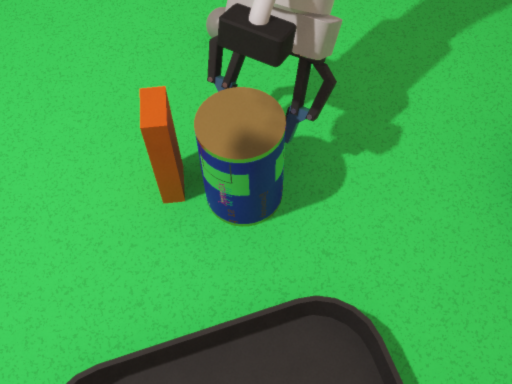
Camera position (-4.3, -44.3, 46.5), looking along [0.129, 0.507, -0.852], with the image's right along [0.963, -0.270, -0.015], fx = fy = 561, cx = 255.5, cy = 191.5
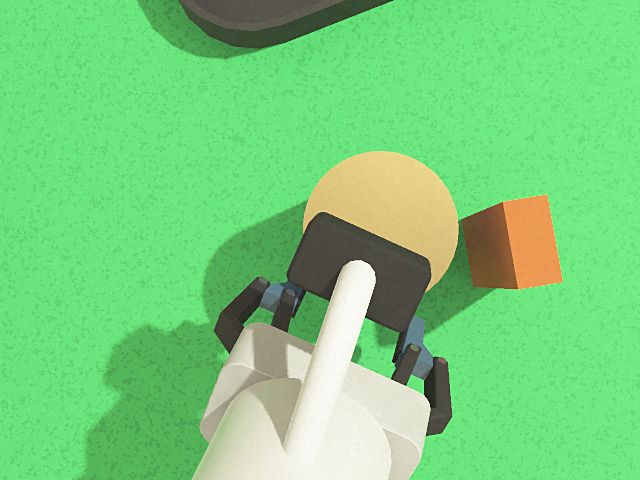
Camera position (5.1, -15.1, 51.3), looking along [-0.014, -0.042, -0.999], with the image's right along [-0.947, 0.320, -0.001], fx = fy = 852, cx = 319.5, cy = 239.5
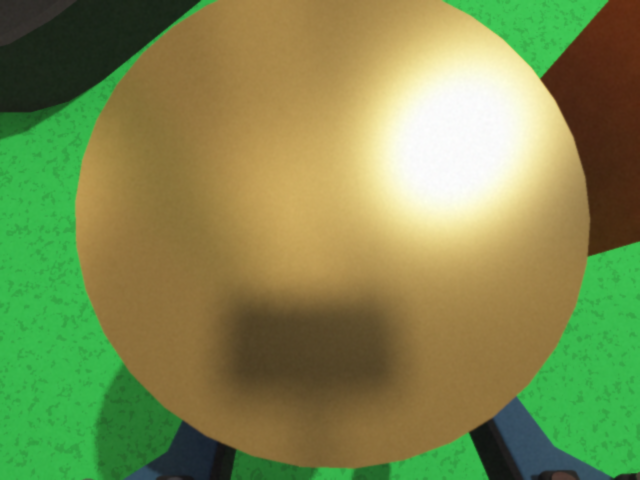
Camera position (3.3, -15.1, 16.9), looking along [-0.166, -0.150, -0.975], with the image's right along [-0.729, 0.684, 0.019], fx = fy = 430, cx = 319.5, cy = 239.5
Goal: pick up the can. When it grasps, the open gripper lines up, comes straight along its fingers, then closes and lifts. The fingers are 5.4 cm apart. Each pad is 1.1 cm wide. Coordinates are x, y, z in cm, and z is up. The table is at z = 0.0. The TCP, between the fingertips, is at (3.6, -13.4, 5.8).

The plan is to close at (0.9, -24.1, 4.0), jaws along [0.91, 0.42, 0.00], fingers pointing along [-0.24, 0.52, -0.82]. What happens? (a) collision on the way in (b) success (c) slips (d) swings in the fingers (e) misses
e
